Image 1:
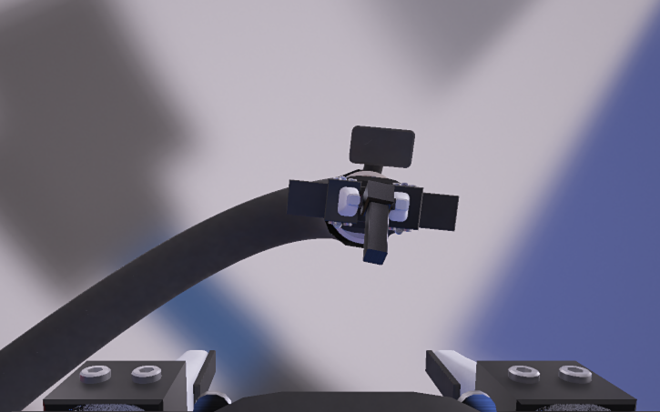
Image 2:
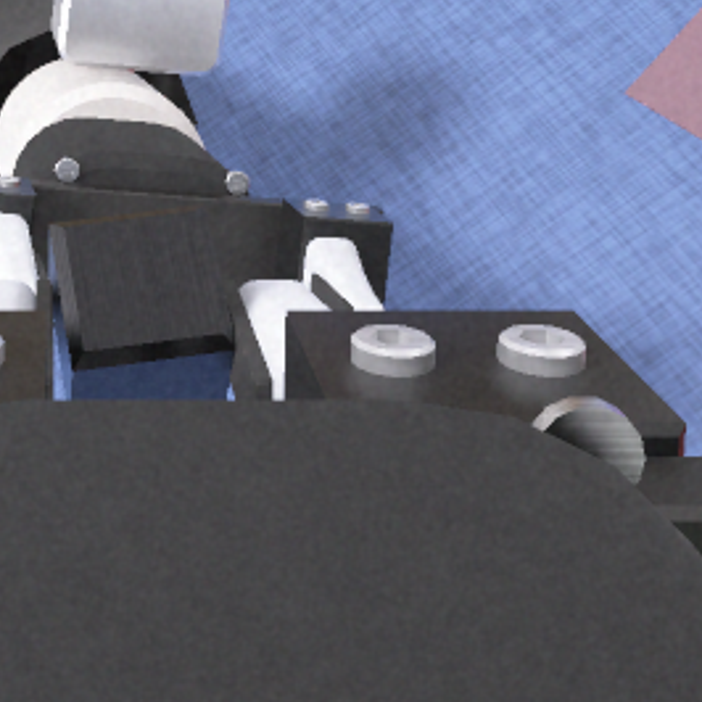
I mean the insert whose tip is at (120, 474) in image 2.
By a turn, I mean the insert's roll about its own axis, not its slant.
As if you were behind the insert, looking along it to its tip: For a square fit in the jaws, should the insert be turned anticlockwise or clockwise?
Clockwise
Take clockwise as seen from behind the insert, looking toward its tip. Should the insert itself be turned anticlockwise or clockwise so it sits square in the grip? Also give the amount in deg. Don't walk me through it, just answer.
8.0 deg clockwise
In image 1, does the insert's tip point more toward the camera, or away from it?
Toward
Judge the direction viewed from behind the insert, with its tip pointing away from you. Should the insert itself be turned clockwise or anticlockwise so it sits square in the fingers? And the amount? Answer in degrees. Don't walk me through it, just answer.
8.0 deg clockwise
